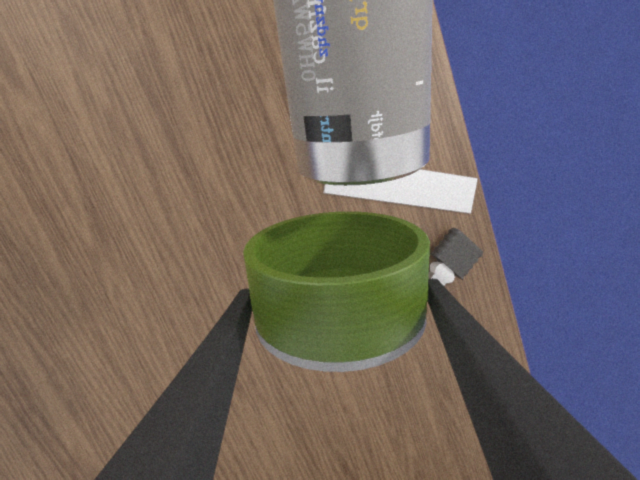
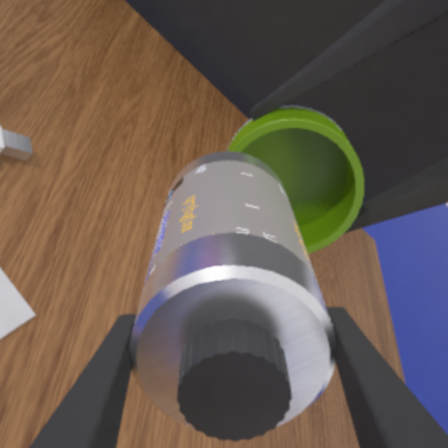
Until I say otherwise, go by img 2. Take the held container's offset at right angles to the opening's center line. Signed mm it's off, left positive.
26.6 mm

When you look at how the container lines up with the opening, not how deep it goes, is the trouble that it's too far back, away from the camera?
Yes

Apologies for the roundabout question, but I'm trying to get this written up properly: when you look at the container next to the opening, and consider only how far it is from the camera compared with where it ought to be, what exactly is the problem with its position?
It's too far from the camera

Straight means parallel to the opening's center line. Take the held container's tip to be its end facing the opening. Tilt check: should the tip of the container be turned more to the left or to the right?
right

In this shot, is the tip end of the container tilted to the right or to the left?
It's tilted to the left.
